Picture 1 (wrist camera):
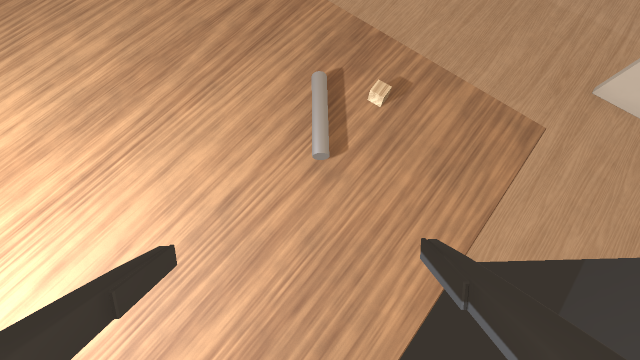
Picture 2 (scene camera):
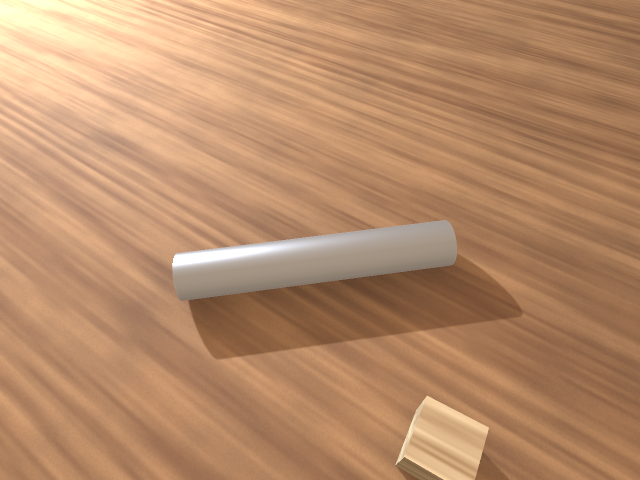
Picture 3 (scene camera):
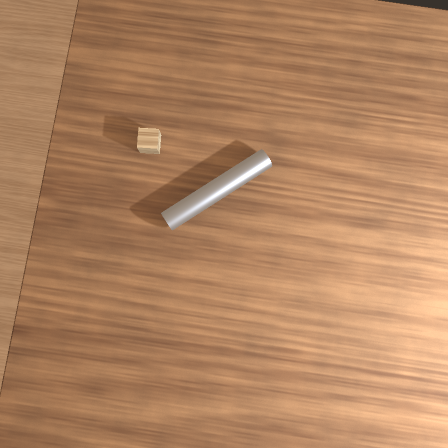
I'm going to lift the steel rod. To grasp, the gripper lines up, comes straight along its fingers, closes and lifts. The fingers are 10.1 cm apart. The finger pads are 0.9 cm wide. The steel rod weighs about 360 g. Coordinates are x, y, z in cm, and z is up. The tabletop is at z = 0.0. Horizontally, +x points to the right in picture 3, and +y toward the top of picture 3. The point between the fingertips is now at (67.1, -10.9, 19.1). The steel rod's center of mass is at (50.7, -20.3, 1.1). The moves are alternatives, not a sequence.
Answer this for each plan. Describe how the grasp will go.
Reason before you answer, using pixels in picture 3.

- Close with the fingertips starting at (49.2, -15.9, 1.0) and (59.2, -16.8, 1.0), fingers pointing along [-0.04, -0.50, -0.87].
Open fingertips: (202, 148) and (296, 157)
Their height above the table: 1.0 cm
Way in: clear.
The fingers overlap it by 0.9 cm from their tips.
They meet a corner or a slope.
That's too steep for friction to hold.
Answer: It slips out as the fingers close.

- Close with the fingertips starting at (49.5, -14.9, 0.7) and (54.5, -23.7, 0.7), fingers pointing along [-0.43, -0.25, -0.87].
Open fingertips: (205, 140) and (252, 221)
Their height above the table: 0.7 cm
Way in: clear.
The fingers overlap it by 2.0 cm from their tips.
Width at the pads: 2.1 cm
Once gripped, the pads press on it about 5° from head-on.
Weight: about 360 g
Center of mass: (216, 189)
The pads can hold that.
Answer: It's held firmly, and lifts cleanly.
